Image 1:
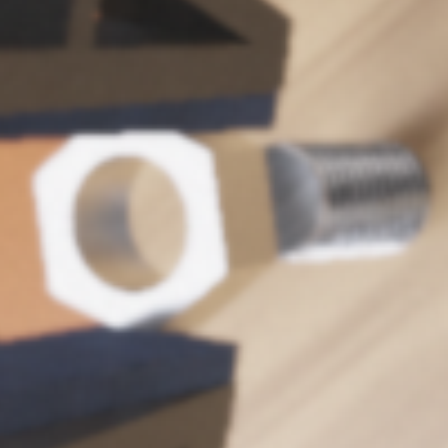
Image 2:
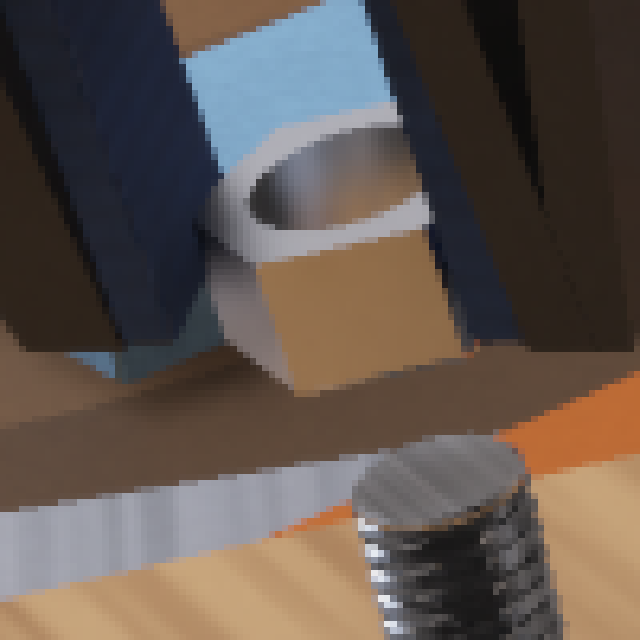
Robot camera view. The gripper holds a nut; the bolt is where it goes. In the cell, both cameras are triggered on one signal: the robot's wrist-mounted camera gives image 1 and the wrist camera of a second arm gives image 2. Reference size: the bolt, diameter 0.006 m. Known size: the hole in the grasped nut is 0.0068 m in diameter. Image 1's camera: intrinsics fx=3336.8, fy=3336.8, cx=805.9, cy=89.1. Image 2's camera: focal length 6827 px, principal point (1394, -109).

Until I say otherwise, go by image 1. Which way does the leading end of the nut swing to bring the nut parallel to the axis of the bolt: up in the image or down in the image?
Down
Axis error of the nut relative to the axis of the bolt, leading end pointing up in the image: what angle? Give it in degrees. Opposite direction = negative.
4
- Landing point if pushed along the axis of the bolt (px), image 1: (252, 210)
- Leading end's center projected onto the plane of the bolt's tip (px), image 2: (429, 459)
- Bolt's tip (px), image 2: (437, 476)
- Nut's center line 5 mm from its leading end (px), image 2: (350, 179)
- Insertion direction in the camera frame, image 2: [0.15, 0.89, 0.43]
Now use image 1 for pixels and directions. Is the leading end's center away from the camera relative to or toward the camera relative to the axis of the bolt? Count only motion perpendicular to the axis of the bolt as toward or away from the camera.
Away
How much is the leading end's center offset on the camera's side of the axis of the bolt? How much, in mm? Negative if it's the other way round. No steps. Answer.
-1.2
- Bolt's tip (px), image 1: (273, 200)
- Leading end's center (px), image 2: (392, 310)
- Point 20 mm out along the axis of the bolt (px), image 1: (31, 211)
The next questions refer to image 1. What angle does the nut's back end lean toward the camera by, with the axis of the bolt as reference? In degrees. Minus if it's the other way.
0
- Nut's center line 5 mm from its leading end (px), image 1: (130, 223)
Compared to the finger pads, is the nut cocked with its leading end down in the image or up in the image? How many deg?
Up, 5°
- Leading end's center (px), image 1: (188, 213)
